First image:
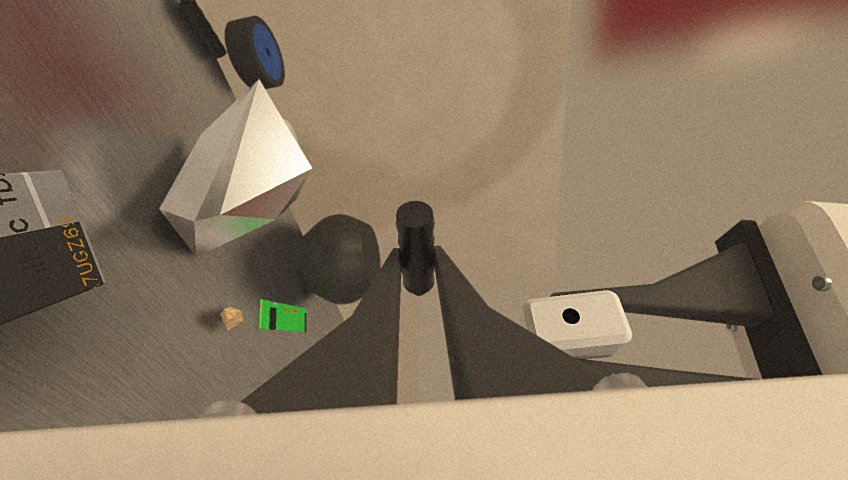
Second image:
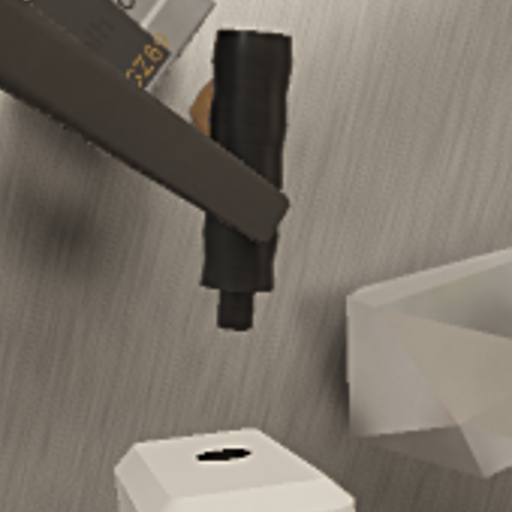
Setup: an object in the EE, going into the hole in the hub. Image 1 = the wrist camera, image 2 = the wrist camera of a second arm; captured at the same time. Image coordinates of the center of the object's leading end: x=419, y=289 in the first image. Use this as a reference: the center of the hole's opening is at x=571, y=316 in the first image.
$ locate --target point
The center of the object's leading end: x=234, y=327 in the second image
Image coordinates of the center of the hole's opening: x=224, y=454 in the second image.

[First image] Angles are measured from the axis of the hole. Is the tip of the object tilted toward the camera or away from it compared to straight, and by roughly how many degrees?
Toward the camera, 9°
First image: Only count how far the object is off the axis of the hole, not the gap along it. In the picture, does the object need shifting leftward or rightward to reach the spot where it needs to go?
It needs shifting rightward.
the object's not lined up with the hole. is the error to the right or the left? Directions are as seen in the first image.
to the left
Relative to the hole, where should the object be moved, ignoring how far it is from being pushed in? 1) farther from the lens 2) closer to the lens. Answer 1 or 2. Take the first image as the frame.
2
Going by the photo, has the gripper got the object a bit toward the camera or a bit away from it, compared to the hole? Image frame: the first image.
A bit away from the camera, 1.7 mm.
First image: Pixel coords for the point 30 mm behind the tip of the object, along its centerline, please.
x=415, y=231
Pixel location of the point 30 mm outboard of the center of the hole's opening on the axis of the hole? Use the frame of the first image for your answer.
x=594, y=275
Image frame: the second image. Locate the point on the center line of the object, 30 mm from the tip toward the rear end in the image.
x=250, y=91
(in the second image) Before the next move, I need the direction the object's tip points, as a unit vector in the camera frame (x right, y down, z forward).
[-0.07, 0.93, 0.37]
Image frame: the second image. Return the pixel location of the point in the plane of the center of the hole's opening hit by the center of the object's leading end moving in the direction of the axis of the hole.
x=239, y=383
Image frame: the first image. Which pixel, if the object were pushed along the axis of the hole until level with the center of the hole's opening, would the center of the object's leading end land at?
x=422, y=298
